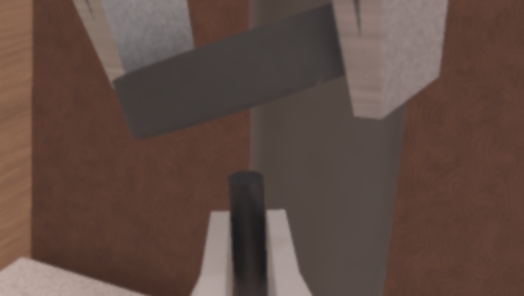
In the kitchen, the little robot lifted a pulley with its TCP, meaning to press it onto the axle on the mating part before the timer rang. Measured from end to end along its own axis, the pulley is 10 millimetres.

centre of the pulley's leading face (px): [270, 93]
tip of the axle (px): [245, 177]
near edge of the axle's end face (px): [245, 184]
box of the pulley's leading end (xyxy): [133, 47, 408, 141]
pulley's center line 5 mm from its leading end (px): [260, 62]
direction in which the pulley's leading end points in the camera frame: [0.32, 0.94, 0.14]
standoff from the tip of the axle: 15.5 mm
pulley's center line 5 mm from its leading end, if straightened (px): [269, 62]
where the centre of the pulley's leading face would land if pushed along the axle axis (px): [274, 184]

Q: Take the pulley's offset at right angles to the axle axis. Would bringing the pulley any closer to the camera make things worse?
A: Yes

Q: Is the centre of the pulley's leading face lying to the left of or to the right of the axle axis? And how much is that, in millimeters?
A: 4.8 mm right

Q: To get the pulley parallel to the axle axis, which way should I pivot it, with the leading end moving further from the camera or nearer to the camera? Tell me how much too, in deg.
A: 14.7° further

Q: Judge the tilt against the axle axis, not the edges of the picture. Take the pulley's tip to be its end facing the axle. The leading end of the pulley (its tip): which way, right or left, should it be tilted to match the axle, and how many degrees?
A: Left, 15.9°
